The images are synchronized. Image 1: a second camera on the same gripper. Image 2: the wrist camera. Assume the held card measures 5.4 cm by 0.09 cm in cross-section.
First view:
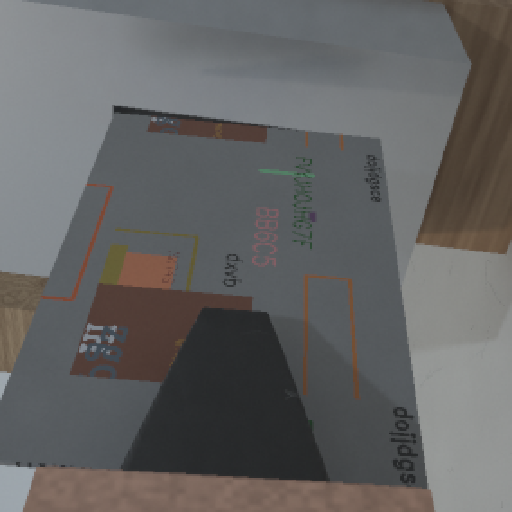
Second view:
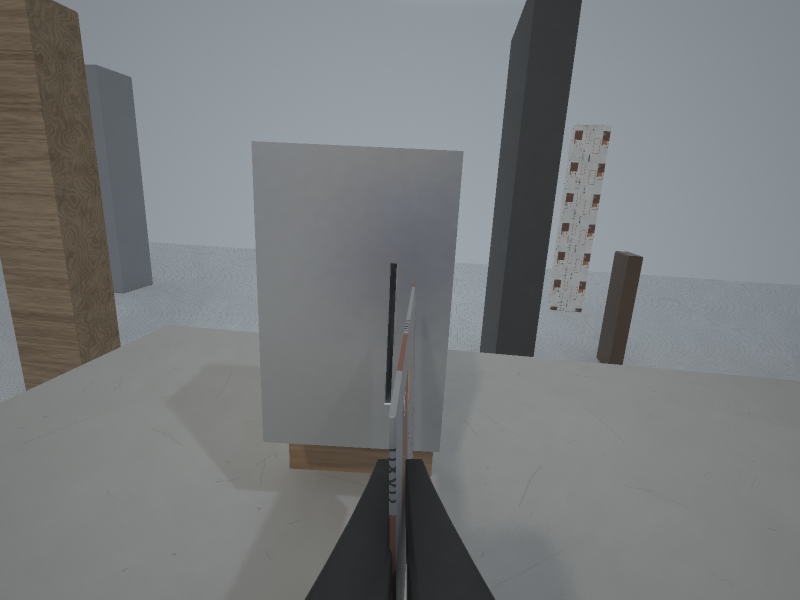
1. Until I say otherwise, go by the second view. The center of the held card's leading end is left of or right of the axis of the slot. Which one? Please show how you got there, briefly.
Leading end at [413, 361], slot at [390, 336]
Gap along the axis ≈ 16.5 mm
Pushed straight in, it lands at [413, 344]
Its miss has a component of 23.3 px right
Scale that way ≈ 2.67 px/mm
Offset = 23.3 / 2.67 = 8.7 mm
So: right
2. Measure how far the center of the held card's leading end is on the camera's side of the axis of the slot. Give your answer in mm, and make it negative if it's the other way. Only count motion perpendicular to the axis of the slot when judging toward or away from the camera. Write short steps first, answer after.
The second view: leading end at [413, 361], slot at [390, 336]
The first view: leading end at [248, 127], slot at [236, 127]
Let g be the gap along the axis, d the offset away from the second view's camera, and s the offset to the right in the second view
s ≈ 8.8 mm
In the second view it looks 7.0 mm out along the axis: 0.34 g + 0.94 d - 0.08 s = 7.0
In the first view it looks -0.4 mm out along the axis: 0.45 g + 0.02 d - 0.89 s = -0.4
Solving: g = 16.4 mm, d = 2.3 mm
So: -2.3
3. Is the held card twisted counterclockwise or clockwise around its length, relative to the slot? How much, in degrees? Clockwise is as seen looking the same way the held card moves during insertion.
counterclockwise, 3°
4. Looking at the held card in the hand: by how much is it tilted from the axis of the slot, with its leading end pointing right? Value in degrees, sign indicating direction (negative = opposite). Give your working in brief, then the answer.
Leading end at [413, 361]
50 mm back along its center line: [405, 445]
If it were straight, that would be at [414, 448]
The difference has a component of 8.4 px left
At about 4.47 px/mm, that's 8.4 / 4.47 = 1.9 mm
Its back end leans asin(1.9 / 50) = 2° that way, so its leading end points right
So: 2
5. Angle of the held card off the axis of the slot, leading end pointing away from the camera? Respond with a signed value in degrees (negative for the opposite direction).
1
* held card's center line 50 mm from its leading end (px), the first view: [228, 286]
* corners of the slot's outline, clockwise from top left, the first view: [114, 106], [356, 138], [354, 147], [114, 115]
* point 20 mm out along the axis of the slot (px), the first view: [231, 172]
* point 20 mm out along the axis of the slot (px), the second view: [387, 357]
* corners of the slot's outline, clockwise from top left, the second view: [390, 264], [396, 264], [390, 403], [384, 403]
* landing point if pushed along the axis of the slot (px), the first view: [251, 92]
